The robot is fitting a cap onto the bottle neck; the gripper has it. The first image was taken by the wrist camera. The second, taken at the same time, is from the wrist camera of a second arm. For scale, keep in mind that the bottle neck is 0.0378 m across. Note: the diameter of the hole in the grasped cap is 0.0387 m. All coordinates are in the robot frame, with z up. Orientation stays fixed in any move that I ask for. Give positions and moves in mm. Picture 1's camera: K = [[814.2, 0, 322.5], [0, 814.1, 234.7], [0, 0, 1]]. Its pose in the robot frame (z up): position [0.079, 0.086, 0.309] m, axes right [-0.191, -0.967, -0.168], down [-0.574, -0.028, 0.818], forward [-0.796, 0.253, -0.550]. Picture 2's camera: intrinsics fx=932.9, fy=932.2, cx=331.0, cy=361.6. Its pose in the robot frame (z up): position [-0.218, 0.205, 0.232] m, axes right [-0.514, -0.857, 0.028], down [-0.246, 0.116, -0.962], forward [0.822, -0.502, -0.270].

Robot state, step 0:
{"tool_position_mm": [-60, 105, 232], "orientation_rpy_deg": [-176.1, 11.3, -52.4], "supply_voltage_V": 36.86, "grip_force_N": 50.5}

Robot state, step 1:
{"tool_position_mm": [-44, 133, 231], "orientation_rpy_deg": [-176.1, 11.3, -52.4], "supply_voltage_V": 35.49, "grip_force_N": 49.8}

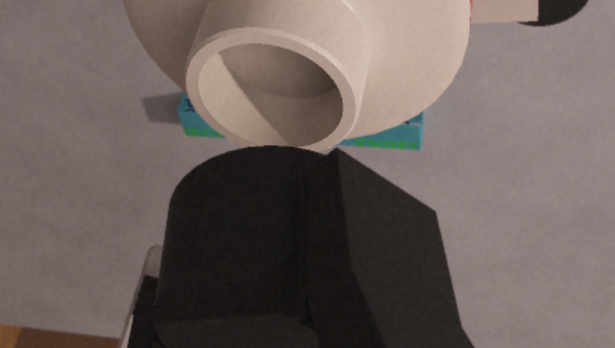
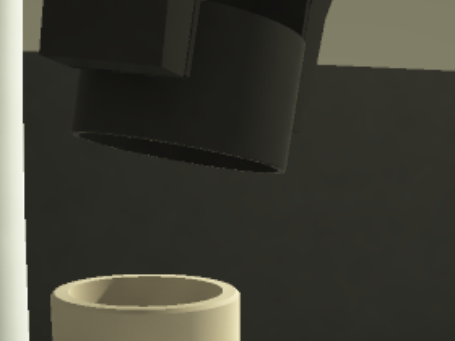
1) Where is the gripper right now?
[-44, 133, 231]
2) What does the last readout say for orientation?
[-176.1, 11.3, -52.4]
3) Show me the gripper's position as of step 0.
[-60, 105, 232]
